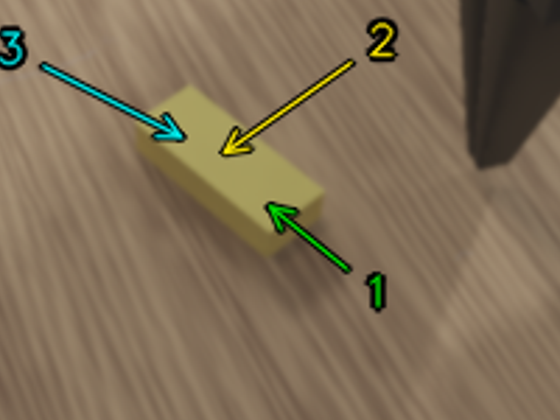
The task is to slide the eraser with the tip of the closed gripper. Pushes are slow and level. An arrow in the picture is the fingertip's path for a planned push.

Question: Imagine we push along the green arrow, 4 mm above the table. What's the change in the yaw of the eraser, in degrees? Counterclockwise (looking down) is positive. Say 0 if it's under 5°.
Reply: 0
